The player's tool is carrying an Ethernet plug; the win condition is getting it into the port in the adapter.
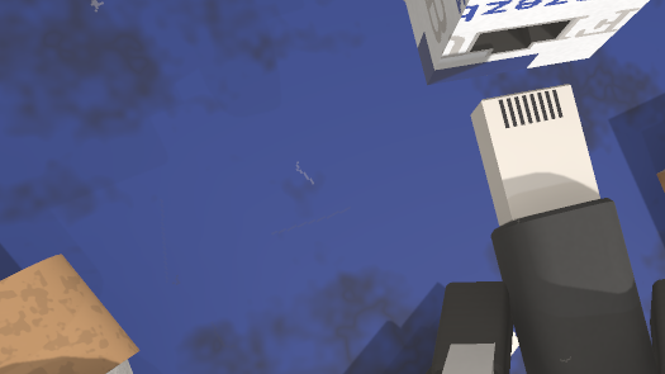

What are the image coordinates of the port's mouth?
[519, 36]

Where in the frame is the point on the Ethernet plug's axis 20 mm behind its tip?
[560, 253]

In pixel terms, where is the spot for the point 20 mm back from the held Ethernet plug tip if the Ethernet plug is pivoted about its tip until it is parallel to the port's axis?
[559, 253]

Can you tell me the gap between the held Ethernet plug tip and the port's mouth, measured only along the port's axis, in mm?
8

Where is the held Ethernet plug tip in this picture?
[519, 98]

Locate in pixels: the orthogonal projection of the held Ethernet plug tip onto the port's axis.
[534, 94]

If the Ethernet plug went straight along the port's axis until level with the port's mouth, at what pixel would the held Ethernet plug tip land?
[504, 40]
